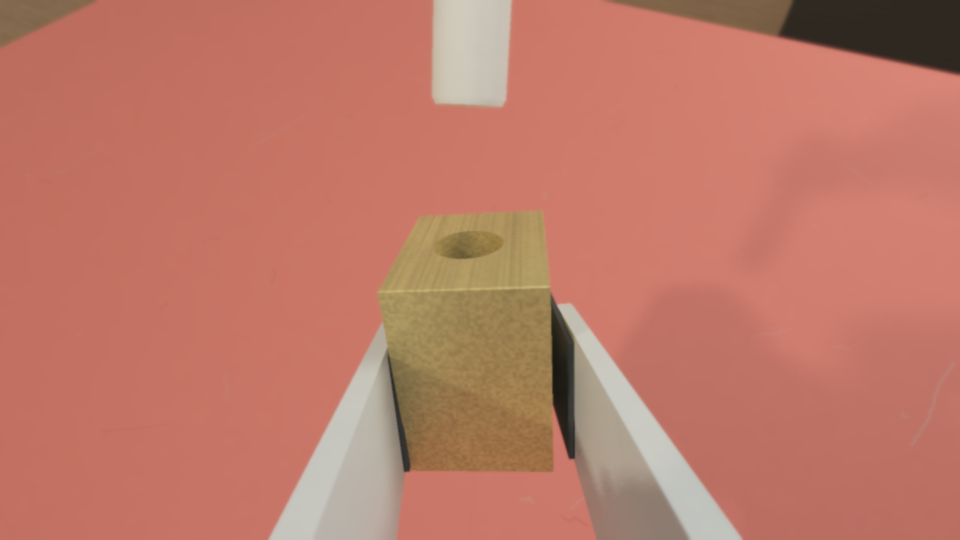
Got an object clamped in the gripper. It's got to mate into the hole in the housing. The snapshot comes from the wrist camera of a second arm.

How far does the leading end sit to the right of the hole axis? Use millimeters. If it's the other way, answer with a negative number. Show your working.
Leading end at (468, 105), hole at (468, 244)
Gap along the axis ≈ 22.4 mm
Pushed straight in, it lands at (481, 255)
Its miss has a component of 11.9 px right
Scale that way ≈ 6.23 px/mm
Offset = 11.9 / 6.23 = 1.9 mm
Answer: 1.9
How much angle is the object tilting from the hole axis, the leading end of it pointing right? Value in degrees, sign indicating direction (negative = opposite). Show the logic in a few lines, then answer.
Leading end at (468, 105)
10 mm back along its center line: (471, 25)
If it were straight, that would be at (461, 24)
The difference has a component of 9.8 px right
At about 7.74 px/mm, that's 9.8 / 7.74 = 1.3 mm
Its rear end leans asin(1.3 / 10) = 7° that way, so its leading end points left
Answer: -7
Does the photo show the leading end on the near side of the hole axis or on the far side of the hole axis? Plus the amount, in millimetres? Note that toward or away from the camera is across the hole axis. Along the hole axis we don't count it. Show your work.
Leading end at (468, 105), hole at (468, 244)
Gap along the axis ≈ 22.4 mm
Pushed straight in, it lands at (481, 255)
Its miss has a component of 12.1 px to the near side
Scale that way ≈ 2.47 px/mm
Offset = 12.1 / 2.47 = 4.9 mm
Answer: 4.9 mm to the near side
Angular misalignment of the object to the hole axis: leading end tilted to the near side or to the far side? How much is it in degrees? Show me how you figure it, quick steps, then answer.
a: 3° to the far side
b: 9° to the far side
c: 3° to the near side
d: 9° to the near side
If it were straight, the object would be seen about 83° from end-on
It's seen about 92° from end-on
Its rear end leans 92 - 83 = 9° to the far side, so its leading end points to the near side
Answer: d
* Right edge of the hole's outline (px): (503, 240)
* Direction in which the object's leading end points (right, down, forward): [-0.04, 0.96, 0.28]
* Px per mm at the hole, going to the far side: 2.3
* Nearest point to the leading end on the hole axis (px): (454, 102)
